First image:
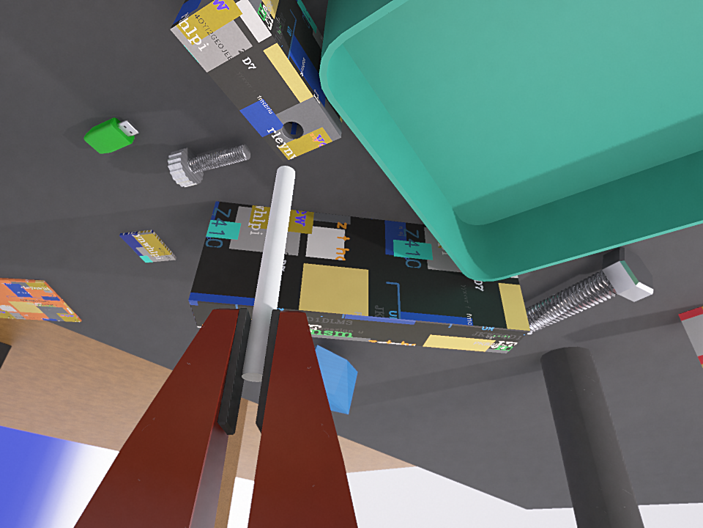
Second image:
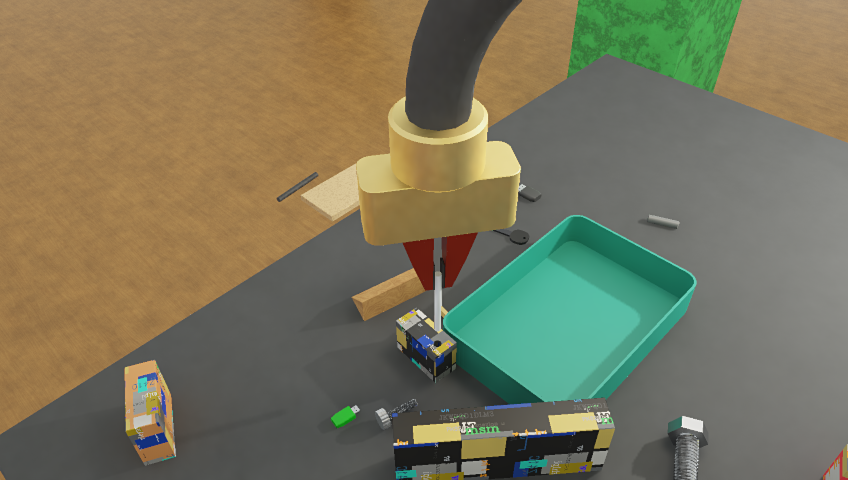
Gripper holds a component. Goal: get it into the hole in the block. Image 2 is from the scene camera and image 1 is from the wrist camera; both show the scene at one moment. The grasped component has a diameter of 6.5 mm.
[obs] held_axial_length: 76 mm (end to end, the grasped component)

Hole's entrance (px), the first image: [292, 130]
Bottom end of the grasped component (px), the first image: [286, 172]
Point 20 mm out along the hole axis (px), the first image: [286, 166]
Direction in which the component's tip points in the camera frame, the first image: [0.02, -0.82, 0.57]
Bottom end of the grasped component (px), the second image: [437, 328]
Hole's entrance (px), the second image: [437, 343]
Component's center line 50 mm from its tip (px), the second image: [437, 293]
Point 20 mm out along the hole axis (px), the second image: [437, 330]
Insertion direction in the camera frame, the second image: [0.01, 0.74, 0.67]
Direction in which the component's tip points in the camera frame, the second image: [0.01, 0.74, 0.68]
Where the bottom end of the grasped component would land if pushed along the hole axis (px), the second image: [437, 343]
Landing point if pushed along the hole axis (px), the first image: [292, 131]

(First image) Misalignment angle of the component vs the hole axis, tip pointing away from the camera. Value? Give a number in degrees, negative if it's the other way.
-0.1
